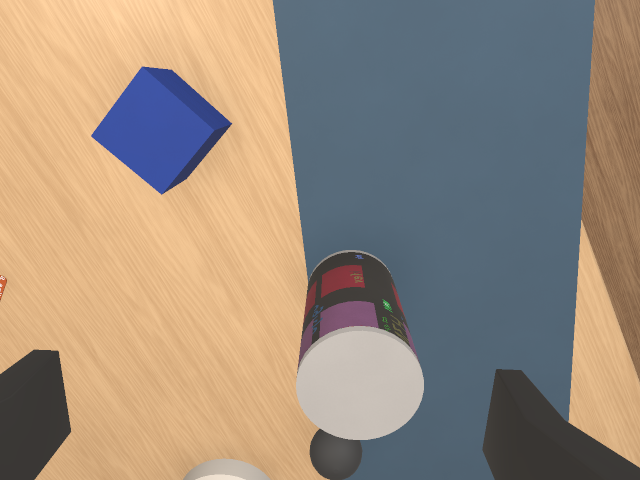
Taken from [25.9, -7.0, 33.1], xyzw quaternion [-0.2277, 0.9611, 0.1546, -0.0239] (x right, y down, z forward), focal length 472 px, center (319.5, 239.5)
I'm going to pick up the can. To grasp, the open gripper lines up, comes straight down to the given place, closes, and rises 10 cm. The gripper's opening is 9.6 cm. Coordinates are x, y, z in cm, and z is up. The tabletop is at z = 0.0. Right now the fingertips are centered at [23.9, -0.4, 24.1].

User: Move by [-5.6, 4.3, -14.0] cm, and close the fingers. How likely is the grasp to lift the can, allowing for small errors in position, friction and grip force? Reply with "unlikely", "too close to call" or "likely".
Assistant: likely

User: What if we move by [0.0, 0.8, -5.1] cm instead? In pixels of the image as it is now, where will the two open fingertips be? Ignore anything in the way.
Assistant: [140, 317] and [426, 329]
